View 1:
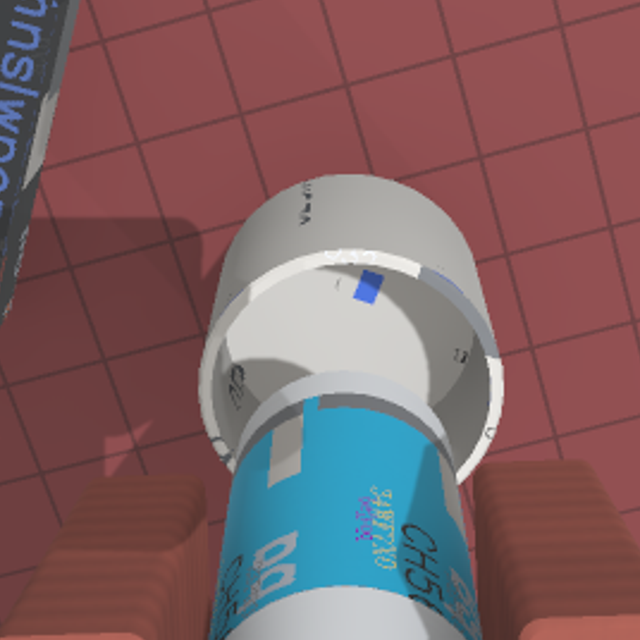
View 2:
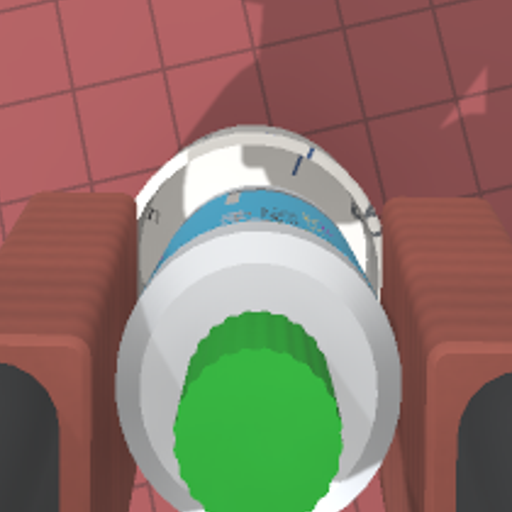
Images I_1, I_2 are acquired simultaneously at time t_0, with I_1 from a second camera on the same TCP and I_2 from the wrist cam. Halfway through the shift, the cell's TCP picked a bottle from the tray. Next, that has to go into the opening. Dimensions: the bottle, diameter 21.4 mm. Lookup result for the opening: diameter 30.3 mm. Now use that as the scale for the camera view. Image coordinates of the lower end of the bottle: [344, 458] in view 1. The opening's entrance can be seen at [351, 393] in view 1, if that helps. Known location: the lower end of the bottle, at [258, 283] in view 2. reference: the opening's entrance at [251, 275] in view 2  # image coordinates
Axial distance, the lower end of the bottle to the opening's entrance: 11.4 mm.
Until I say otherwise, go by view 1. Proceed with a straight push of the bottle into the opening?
Yes. It's lined up and straight, so guide it straight in.
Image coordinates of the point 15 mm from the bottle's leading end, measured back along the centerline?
[344, 549]
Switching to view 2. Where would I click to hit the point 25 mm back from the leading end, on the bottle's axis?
[258, 333]
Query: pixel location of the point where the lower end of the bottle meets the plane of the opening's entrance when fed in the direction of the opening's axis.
[259, 267]
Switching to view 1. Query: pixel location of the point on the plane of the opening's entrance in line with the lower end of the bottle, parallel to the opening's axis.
[343, 401]
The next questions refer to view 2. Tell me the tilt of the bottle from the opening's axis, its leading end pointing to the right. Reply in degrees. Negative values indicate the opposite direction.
0.0
